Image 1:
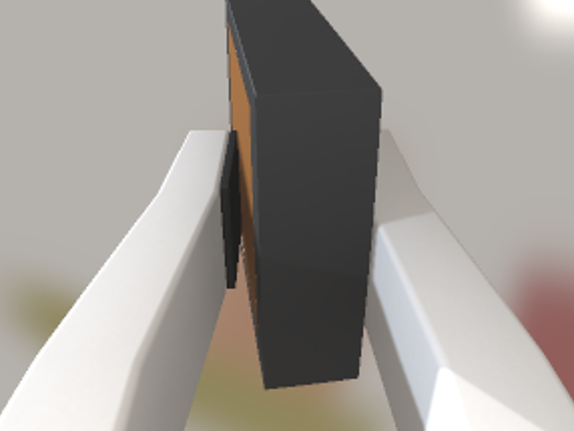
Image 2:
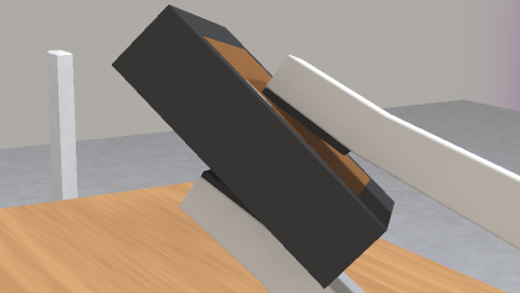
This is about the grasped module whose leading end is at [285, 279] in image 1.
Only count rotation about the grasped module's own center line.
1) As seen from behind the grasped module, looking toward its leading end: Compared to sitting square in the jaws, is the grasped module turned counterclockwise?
Yes
